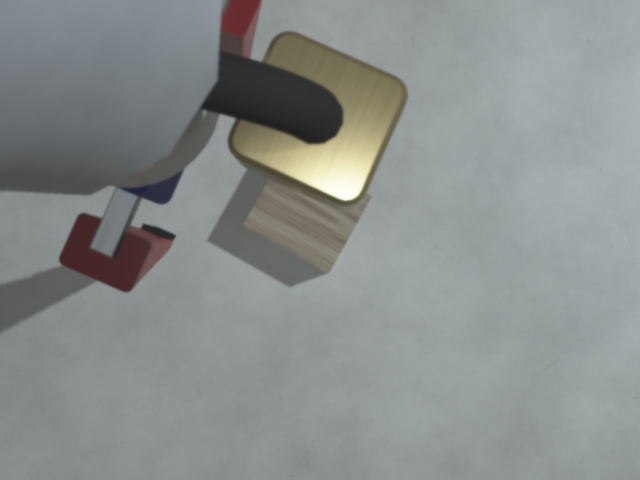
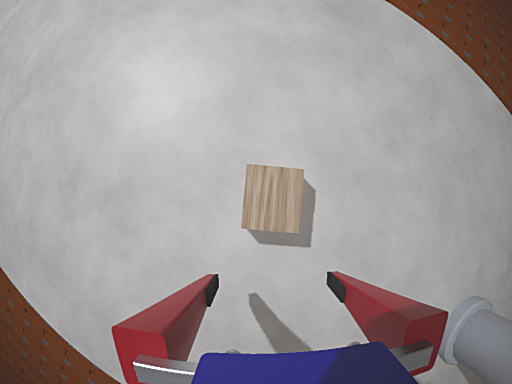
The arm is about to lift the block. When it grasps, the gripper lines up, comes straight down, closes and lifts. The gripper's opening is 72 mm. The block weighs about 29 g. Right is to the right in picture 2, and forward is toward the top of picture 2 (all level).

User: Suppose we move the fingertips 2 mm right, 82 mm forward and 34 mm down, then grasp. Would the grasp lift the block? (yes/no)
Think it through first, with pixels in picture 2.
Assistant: Open fingertips: [227, 163] and [319, 162]
Their height above the table: 11 mm
Way in: clear.
The fingers overlap it by 14 mm from their tips.
They only catch its edge, so the first finger pushes it aside.
Answer: no
